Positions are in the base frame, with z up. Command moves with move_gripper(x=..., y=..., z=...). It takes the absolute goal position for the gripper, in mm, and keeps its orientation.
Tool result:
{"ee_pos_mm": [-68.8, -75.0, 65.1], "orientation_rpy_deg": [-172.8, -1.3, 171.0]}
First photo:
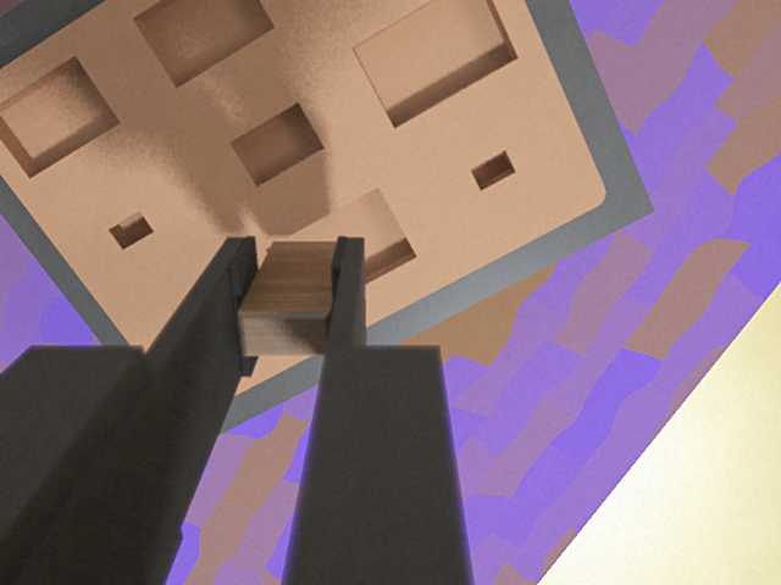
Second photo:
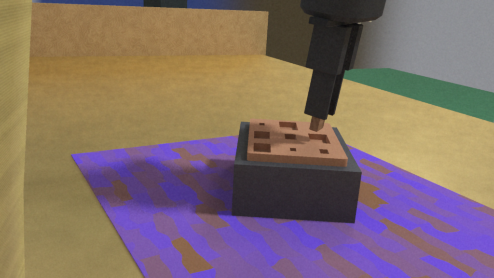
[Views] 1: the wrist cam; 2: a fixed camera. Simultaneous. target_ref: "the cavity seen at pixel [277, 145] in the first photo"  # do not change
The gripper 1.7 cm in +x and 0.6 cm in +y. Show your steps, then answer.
Now at [-68.8, -75.0, 65.1]
Move by [17.0, 6.0, 0.0]
x: -68.8 + 17.0 = -51.8
y: -75.0 + 6.0 = -69.0
z: 65.1 + 0.0 = 65.1
So: move_gripper(x=-51.8, y=-69.0, z=65.1)
